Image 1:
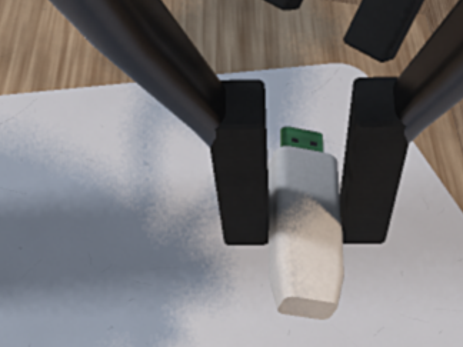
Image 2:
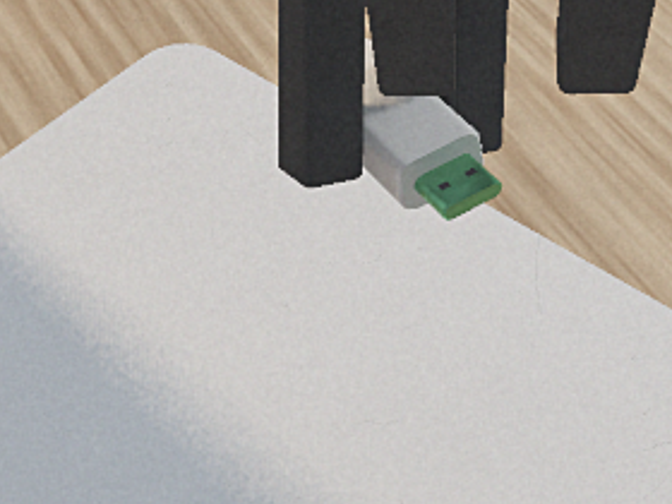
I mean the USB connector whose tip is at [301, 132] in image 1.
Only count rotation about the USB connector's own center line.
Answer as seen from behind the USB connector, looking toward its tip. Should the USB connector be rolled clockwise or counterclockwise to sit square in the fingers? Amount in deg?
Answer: counterclockwise, 18°
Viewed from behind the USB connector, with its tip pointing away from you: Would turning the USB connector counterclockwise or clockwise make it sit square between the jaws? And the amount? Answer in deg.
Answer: counterclockwise, 18°
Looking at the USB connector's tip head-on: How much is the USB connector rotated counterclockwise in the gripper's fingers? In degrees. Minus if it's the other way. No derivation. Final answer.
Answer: +18
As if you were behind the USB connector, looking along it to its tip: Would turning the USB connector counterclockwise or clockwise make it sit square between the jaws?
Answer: counterclockwise
